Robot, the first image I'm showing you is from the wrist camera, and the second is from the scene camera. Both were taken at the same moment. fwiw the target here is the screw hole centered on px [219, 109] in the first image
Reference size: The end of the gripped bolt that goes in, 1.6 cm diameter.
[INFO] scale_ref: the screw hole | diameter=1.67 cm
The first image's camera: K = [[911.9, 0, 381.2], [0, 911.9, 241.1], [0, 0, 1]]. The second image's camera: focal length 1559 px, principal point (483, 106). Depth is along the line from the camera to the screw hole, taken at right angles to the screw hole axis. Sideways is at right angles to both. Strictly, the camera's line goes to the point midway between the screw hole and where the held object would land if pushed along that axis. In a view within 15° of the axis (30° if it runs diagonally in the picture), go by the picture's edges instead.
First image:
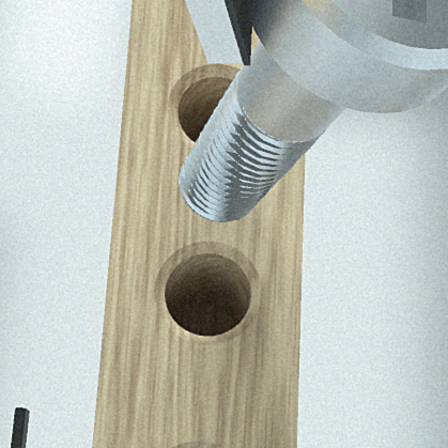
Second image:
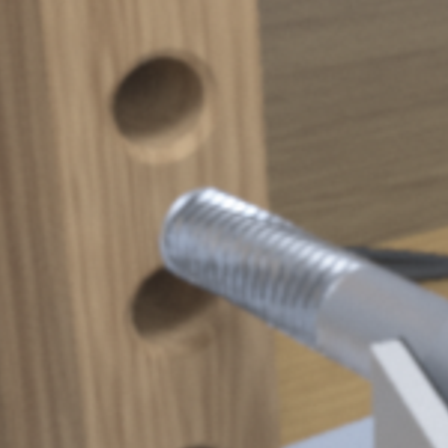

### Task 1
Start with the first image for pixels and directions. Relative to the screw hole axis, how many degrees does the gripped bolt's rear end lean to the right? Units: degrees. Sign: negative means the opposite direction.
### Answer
11
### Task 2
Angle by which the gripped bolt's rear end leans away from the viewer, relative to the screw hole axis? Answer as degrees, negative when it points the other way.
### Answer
1
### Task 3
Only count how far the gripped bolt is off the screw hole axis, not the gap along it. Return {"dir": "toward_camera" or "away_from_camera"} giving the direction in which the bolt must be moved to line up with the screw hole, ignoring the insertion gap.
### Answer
{"dir": "away_from_camera"}
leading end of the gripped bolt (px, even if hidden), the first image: (219, 184)
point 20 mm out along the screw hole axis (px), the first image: (225, 65)
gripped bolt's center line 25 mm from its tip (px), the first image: (255, 136)
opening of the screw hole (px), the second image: (164, 106)
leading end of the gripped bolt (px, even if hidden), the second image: (197, 230)
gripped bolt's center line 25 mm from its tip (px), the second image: (287, 277)
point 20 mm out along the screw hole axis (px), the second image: (212, 143)
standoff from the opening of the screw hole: 9 mm
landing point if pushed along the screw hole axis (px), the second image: (175, 211)
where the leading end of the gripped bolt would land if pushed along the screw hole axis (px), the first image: (216, 199)
